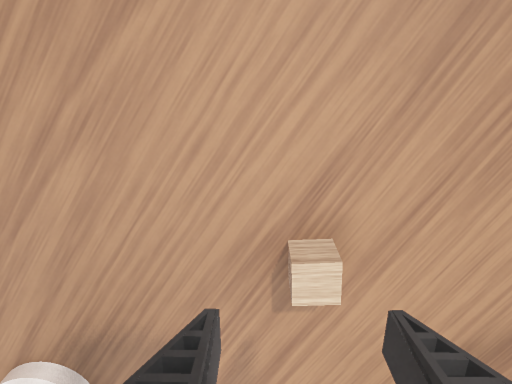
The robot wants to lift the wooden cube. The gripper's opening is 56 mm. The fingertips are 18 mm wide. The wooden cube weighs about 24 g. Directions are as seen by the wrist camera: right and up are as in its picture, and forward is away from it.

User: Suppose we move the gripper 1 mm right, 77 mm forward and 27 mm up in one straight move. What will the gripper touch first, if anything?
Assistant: Nothing

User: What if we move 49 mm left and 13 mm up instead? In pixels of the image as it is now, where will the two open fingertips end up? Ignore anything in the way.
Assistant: (76, 291) and (239, 292)

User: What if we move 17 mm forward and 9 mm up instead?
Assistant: (225, 288) and (367, 289)

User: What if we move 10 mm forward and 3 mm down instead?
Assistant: (223, 327) and (374, 328)

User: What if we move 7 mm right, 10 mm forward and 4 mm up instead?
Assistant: (241, 308) and (392, 310)

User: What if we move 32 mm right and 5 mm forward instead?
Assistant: (310, 323) and (468, 325)
